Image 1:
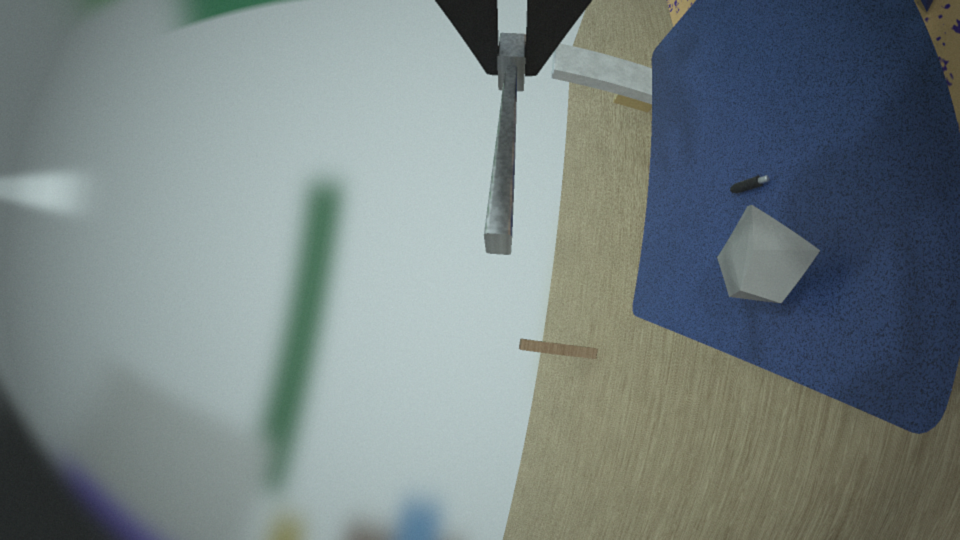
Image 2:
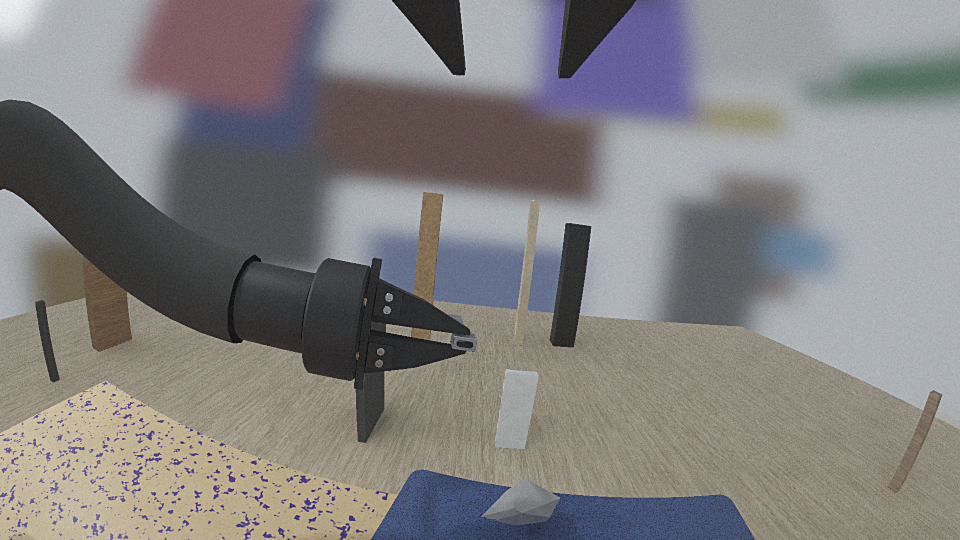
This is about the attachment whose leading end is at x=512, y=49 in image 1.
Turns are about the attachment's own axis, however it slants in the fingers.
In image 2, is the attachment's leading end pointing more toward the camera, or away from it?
Toward
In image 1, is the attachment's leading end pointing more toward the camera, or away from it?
Away
